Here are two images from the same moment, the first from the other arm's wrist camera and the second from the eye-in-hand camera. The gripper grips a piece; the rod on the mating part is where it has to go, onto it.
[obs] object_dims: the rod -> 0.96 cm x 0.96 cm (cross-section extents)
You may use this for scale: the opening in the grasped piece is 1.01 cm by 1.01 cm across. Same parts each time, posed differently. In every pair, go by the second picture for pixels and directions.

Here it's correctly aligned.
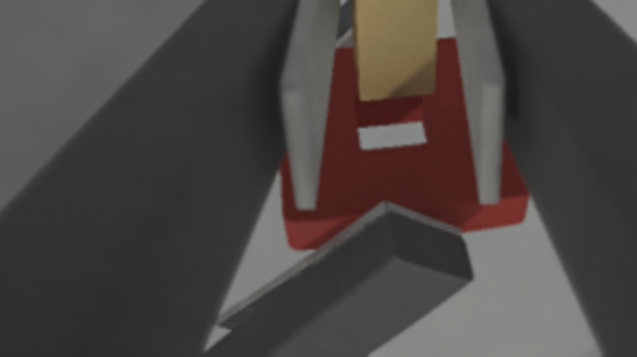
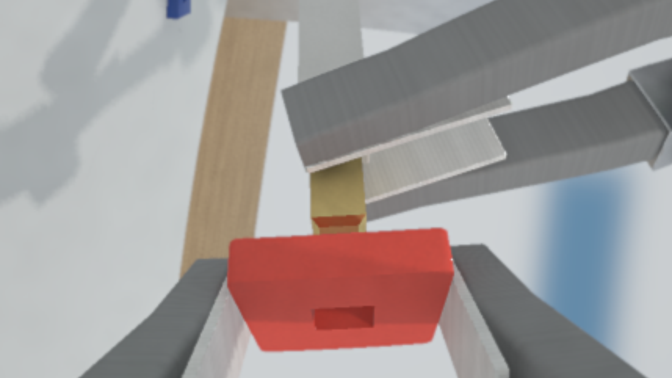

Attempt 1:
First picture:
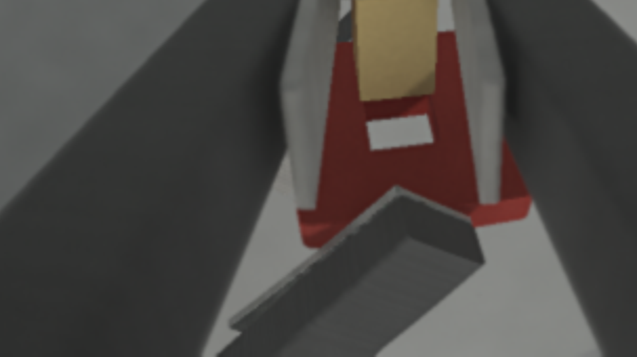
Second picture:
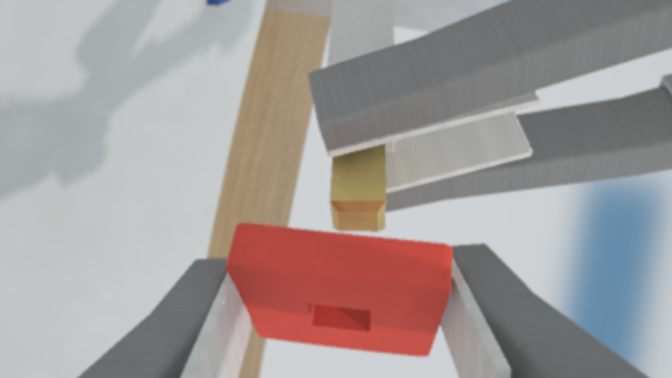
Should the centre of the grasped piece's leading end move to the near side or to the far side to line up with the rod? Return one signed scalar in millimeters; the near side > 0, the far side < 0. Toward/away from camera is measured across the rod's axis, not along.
1.5

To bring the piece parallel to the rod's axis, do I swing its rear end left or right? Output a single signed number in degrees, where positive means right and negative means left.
6

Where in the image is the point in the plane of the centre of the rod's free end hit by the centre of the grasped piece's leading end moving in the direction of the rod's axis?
(347, 226)

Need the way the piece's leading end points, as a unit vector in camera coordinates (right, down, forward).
[0.13, -0.83, 0.54]

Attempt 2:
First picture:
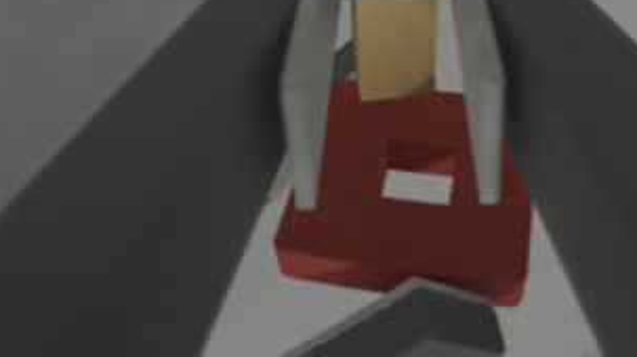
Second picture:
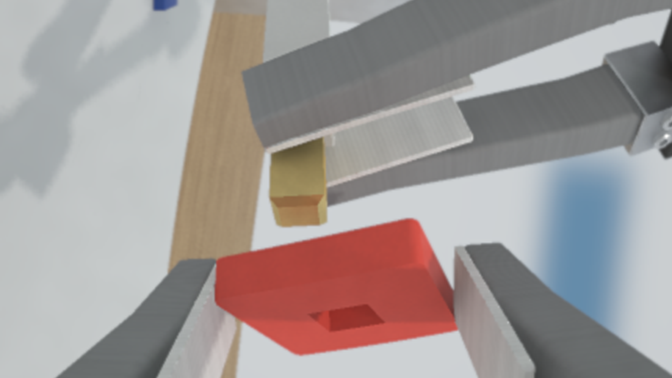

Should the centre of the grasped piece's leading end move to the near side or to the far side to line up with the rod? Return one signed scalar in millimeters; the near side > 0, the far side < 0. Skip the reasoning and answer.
1.8

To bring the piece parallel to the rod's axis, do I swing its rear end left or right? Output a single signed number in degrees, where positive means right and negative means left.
0

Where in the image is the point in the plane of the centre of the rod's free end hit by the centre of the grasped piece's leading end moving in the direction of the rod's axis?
(342, 220)

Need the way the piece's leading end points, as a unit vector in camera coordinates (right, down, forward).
[-0.05, -0.84, 0.54]

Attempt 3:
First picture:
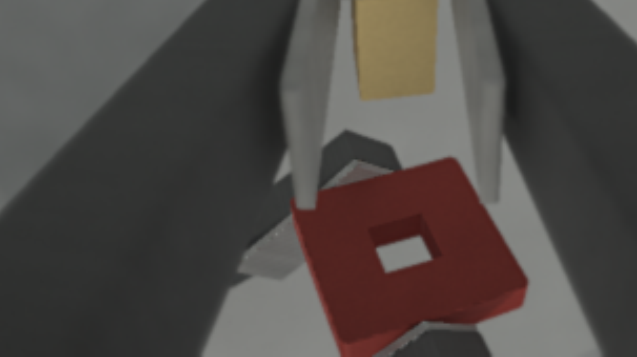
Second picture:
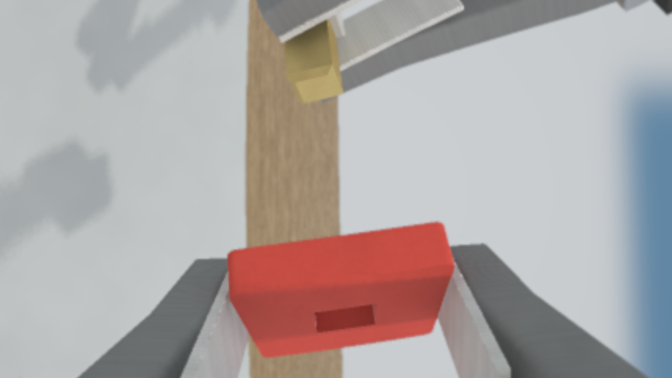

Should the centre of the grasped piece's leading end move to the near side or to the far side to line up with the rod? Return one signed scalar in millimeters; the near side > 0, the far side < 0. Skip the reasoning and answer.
1.5

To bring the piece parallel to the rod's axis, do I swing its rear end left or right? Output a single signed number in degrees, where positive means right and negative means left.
-2

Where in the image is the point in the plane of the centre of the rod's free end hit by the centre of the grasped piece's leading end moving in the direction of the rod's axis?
(320, 93)

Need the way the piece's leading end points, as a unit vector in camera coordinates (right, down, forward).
[-0.15, -0.84, 0.53]
